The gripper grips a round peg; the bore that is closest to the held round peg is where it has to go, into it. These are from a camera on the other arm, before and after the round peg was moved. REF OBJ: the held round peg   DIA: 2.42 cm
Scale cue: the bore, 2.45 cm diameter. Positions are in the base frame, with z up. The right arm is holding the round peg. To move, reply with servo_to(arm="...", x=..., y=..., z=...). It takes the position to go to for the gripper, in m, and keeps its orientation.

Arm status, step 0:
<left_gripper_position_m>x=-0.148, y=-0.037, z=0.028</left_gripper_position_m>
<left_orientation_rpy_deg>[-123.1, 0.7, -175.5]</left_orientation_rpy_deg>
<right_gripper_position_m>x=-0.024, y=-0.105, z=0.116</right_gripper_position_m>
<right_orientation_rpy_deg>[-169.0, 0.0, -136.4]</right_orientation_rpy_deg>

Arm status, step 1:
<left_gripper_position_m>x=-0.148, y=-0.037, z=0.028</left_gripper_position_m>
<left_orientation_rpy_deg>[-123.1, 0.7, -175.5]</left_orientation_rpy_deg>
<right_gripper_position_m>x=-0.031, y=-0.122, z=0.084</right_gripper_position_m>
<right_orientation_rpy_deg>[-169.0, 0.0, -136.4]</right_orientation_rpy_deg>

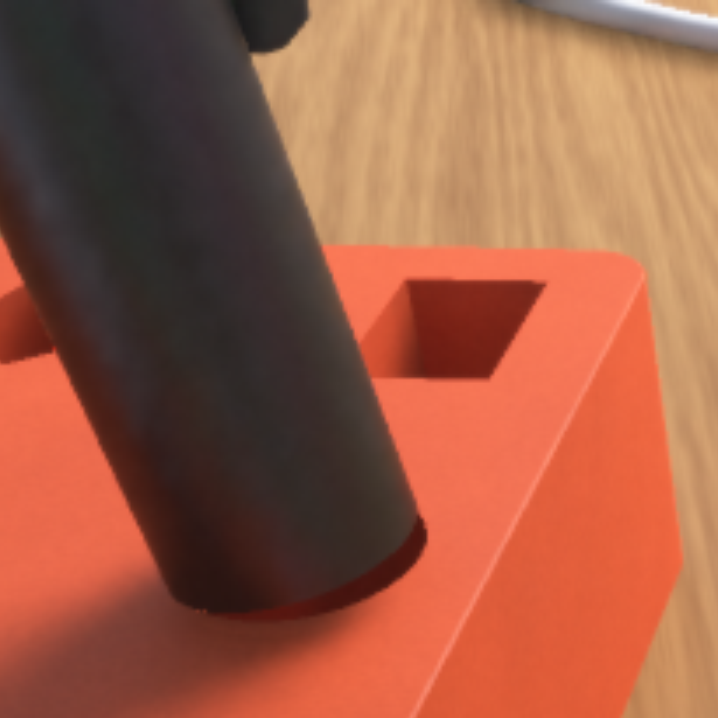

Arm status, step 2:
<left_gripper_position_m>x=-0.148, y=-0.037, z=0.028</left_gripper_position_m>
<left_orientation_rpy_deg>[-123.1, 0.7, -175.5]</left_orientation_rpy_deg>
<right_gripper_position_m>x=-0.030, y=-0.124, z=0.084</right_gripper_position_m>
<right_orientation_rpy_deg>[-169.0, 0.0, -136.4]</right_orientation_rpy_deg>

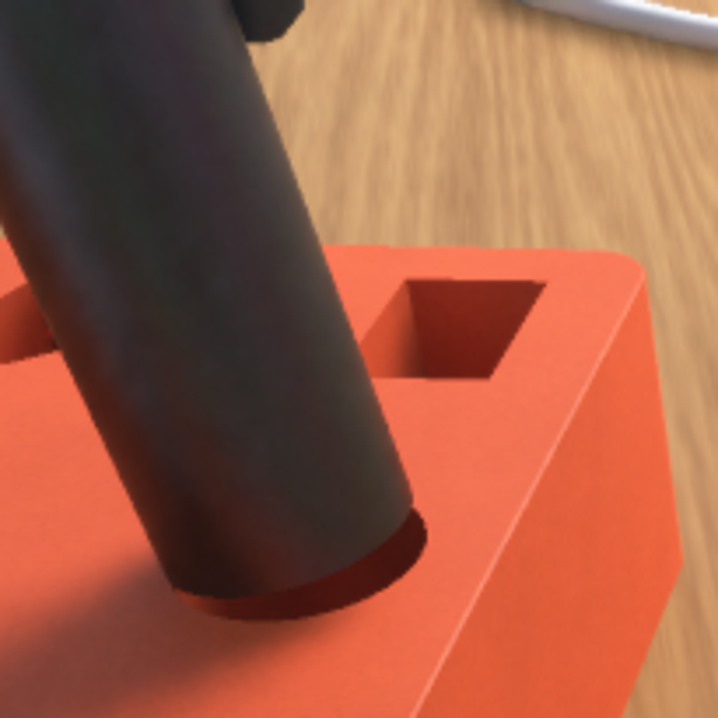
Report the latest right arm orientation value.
[-169.0, 0.0, -136.4]
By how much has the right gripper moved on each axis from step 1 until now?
x=0.001, y=-0.002, z=0.000
